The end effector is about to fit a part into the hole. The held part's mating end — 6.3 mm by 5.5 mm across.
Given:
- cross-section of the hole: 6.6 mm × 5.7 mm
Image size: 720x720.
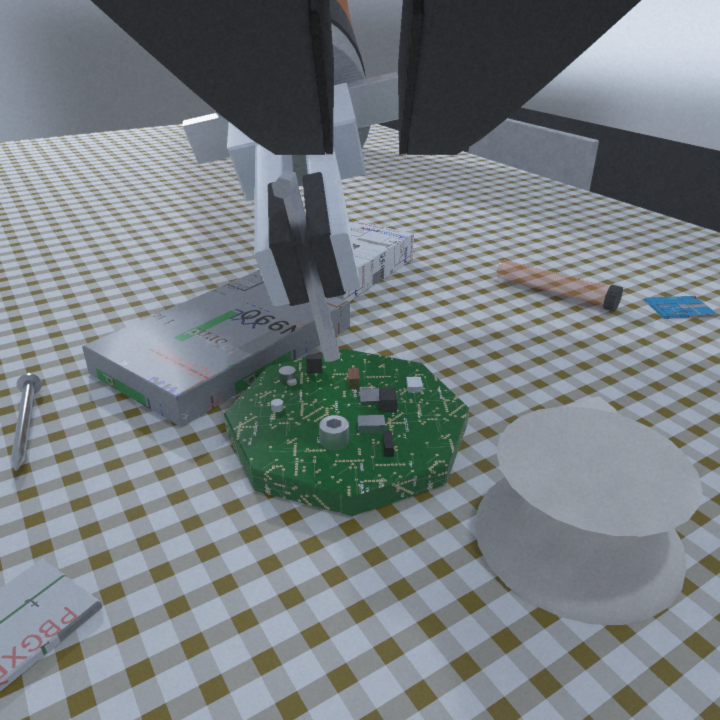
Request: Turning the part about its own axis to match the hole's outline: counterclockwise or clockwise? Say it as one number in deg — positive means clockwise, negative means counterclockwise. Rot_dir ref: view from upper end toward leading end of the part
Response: 0

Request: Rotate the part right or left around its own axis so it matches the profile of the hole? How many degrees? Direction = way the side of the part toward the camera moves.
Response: 0 degrees

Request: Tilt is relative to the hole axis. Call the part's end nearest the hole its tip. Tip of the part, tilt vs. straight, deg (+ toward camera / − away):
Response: 10°

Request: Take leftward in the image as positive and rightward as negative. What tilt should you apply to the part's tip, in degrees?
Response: 12°
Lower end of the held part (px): (332, 359)
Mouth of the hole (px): (334, 423)
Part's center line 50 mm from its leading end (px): (298, 221)
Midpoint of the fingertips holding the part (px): (309, 271)
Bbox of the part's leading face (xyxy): [325, 356, 340, 362]
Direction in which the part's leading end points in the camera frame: [0.21, 0.91, 0.37]
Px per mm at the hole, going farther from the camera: 1.6

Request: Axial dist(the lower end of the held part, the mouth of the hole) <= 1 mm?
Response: No
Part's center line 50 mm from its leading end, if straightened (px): (329, 224)
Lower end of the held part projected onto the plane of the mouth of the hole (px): (334, 423)
